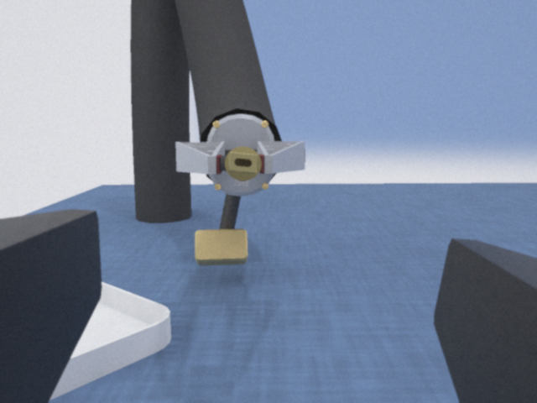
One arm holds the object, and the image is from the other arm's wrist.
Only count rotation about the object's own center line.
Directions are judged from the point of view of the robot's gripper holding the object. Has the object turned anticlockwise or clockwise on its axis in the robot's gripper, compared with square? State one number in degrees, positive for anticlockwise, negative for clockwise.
+6
